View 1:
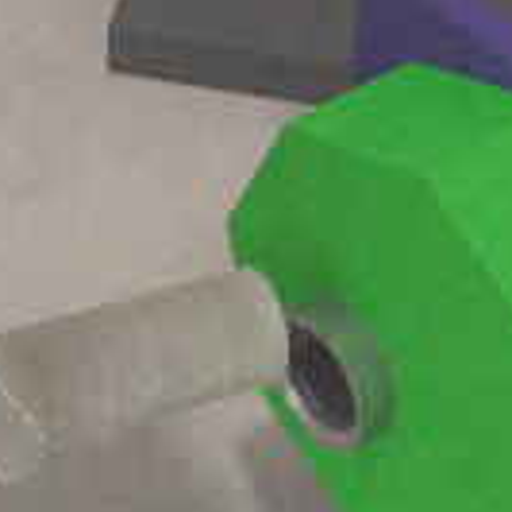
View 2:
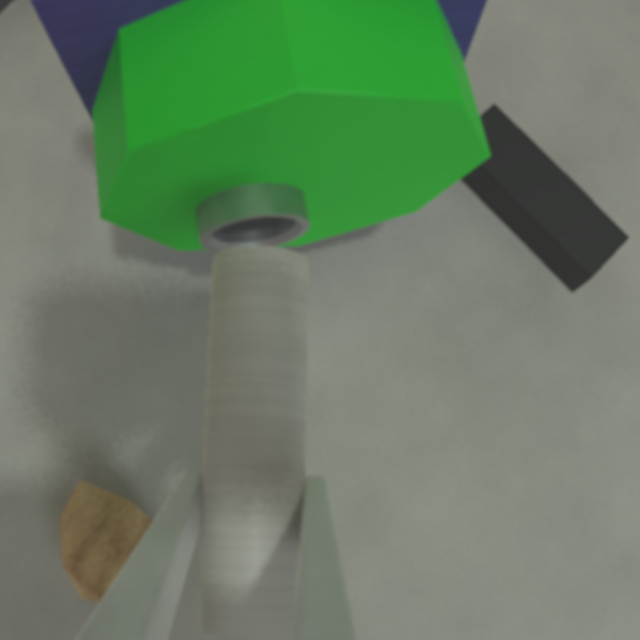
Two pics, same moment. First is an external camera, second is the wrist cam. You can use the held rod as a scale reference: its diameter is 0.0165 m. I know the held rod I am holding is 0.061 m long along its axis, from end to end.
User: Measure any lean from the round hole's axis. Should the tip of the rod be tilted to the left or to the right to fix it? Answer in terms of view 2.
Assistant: The tip should be tilted to the left.

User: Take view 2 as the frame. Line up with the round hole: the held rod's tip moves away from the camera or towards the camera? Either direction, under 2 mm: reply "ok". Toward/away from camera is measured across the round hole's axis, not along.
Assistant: away

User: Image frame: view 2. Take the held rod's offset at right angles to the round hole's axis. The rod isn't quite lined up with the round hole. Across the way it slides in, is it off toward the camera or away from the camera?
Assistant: toward

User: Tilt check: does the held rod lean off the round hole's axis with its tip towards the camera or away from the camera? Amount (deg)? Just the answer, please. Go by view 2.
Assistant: 3° away

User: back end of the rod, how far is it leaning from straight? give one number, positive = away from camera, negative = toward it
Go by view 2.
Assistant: -3°
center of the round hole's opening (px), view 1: (313, 383)
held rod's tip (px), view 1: (260, 325)
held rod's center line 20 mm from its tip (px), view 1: (128, 361)
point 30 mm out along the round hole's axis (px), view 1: (146, 475)
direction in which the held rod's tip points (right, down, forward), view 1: [0.89, -0.21, 0.41]
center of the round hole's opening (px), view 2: (254, 234)
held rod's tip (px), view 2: (261, 262)
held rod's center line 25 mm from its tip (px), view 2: (255, 407)
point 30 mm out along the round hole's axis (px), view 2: (280, 383)
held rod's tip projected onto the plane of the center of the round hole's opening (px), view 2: (251, 201)
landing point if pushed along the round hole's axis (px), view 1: (324, 291)

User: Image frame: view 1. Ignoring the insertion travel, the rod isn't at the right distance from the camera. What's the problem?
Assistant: It's too close to the camera.
